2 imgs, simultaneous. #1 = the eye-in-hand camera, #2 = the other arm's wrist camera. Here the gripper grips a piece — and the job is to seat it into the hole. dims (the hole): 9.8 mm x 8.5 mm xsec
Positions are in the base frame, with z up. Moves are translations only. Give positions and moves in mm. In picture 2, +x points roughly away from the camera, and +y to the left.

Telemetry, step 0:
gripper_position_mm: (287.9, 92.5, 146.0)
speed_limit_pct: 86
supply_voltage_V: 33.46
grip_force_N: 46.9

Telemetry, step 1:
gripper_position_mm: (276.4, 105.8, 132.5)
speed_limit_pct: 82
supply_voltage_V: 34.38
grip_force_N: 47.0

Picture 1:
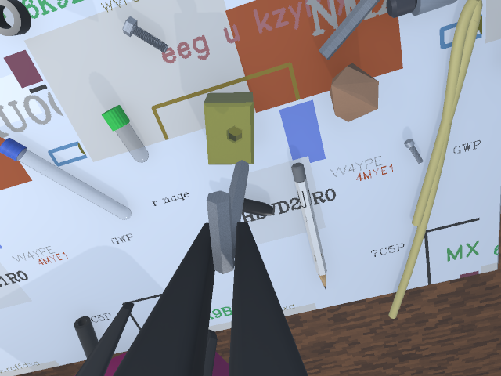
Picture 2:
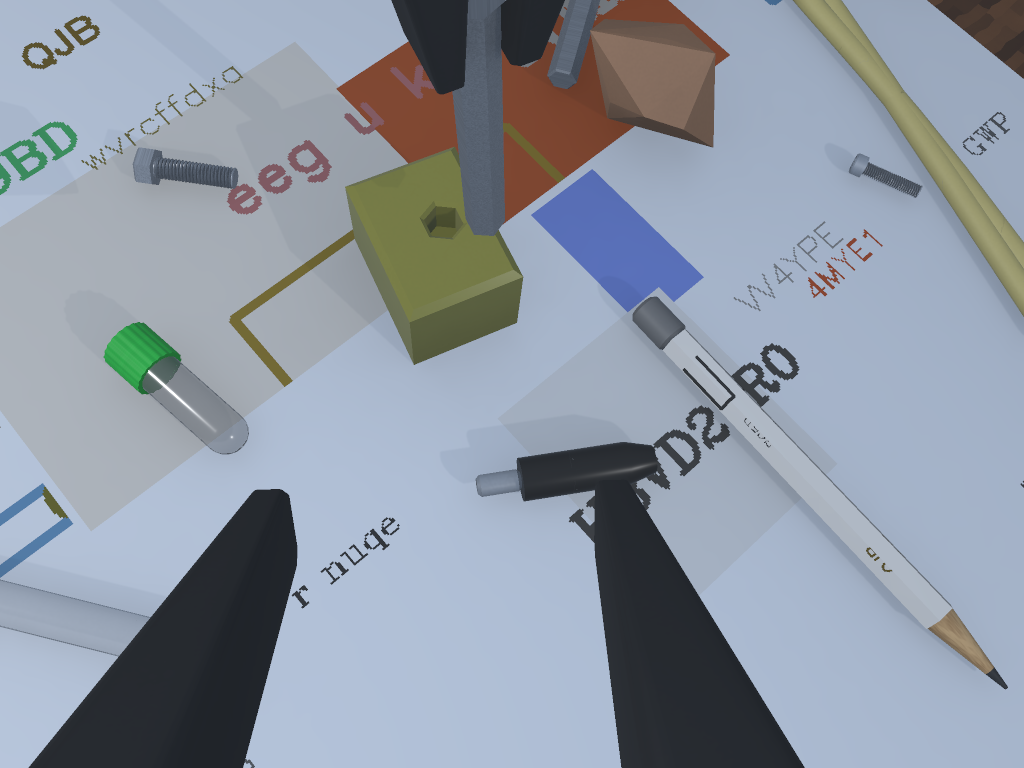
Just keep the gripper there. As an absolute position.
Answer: (276.4, 105.8, 132.5)

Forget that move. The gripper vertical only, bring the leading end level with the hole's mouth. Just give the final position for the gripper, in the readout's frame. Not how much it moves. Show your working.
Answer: Now at (276.4, 105.8, 132.5)
Move by (0.0, 0.0, -17.7)
x: 276.4 + 0.0 = 276.4
y: 105.8 + 0.0 = 105.8
z: 132.5 - 17.7 = 114.8
Final answer: (276.4, 105.8, 114.8)

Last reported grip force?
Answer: 47.0 N

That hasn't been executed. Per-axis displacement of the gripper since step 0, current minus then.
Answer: (-11.5, 13.3, -13.5)
